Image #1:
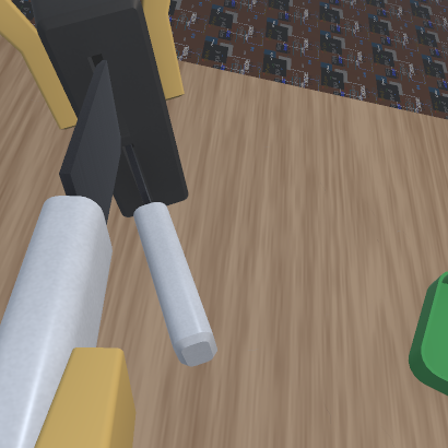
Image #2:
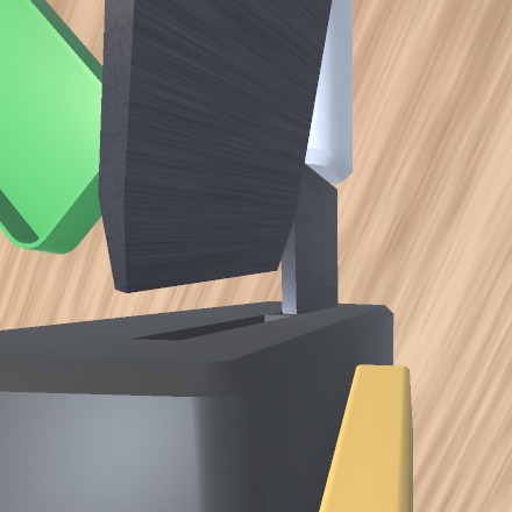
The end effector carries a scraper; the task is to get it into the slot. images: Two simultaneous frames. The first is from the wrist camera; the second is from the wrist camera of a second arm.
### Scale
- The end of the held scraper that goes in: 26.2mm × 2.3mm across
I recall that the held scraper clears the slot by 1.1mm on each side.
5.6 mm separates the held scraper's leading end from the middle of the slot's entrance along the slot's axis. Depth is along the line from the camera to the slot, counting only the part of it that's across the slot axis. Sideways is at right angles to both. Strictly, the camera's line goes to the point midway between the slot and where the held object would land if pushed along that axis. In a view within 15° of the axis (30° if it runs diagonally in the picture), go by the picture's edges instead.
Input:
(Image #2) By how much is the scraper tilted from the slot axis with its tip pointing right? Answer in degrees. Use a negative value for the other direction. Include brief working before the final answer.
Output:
Tip at [214, 278]
20 mm back along its center line: [237, 88]
If it were straight, that would be at [205, 90]
The difference has a component of 32.8 px right
At about 11.24 px/mm, that's 32.8 / 11.24 = 2.9 mm
Its rear end leans asin(2.9 / 20) = 8° that way, so its tip points left
Answer: -8
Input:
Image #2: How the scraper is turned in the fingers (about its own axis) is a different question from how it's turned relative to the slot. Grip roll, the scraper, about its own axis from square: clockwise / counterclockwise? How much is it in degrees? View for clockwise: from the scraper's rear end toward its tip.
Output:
0°
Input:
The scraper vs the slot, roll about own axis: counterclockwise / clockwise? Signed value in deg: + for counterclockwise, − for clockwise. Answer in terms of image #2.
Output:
-9
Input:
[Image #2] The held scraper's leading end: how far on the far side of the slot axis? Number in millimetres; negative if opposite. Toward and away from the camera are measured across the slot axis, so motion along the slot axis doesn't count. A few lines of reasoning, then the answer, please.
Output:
Image #2: tip at [214, 278], slot at [233, 324]
Image #1: tip at [112, 101], slot at [110, 100]
Let g be the gap along the axis, d the offset away from image #2's camera, and s the offset to the right in image #2
s ≈ -1.7 mm
In image #2 it looks 5.3 mm out along the axis: 0.99 g + 0.1 d = 5.3
In image #1 it looks 0.4 mm out along the axis: 0.5 g + 0.75 d + 0.43 s = 0.4
Solving: g = 5.6 mm, d = -2.2 mm
Answer: -2.2
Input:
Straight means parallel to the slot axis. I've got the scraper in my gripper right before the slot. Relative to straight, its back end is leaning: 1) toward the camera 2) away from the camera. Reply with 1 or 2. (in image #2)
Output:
1
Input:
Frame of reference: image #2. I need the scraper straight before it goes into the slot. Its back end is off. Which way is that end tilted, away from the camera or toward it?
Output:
Toward the camera.
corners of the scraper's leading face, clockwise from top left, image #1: [102, 60], [106, 60], [120, 137], [117, 136]
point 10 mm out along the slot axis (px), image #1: [116, 117]
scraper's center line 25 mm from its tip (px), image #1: [102, 141]
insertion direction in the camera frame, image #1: [-0.33, -0.82, 0.46]
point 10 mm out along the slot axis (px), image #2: [229, 241]
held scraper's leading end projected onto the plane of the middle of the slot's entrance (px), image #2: [217, 326]
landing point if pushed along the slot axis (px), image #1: [109, 91]
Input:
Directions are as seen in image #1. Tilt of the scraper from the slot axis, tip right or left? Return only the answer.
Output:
right
